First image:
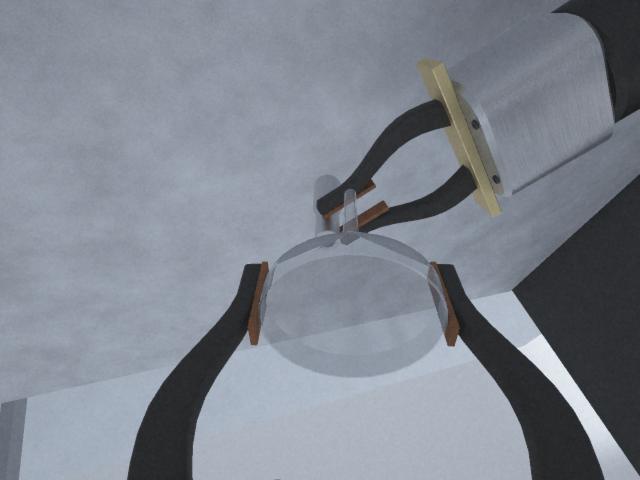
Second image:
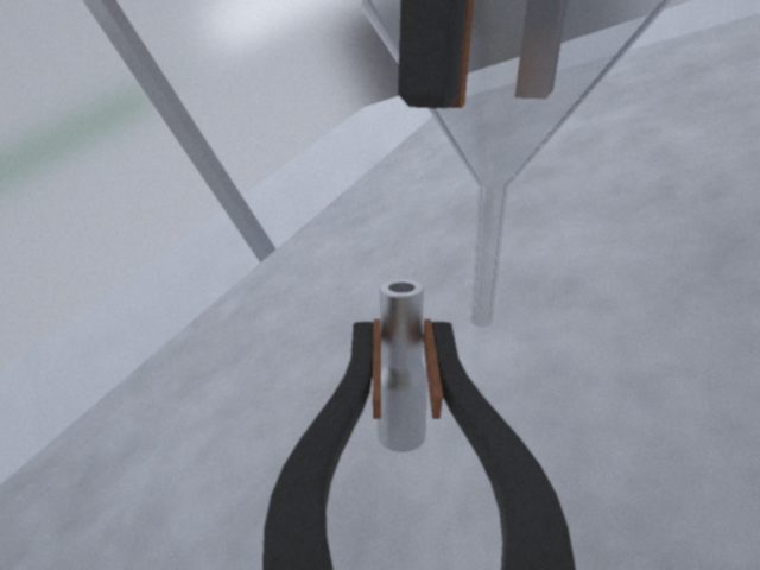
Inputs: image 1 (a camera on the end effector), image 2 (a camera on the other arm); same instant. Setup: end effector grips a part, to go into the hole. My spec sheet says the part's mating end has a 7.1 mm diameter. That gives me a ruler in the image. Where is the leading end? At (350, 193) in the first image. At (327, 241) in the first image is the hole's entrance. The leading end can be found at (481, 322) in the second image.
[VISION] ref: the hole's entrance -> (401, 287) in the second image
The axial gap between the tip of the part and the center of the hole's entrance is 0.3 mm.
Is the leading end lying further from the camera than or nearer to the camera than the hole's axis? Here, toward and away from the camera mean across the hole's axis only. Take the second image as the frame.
nearer

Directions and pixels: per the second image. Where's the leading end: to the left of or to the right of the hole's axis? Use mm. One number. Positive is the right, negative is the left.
23.8

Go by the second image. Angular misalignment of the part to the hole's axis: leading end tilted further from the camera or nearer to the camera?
nearer

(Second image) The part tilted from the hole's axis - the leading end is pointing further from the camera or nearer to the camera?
nearer
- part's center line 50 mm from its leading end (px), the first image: (350, 257)
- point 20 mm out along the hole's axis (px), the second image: (401, 227)
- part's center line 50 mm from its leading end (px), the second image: (498, 128)
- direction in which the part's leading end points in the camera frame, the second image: [0.00, 0.93, 0.36]
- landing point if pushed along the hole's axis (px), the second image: (481, 323)
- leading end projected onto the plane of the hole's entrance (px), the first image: (350, 193)
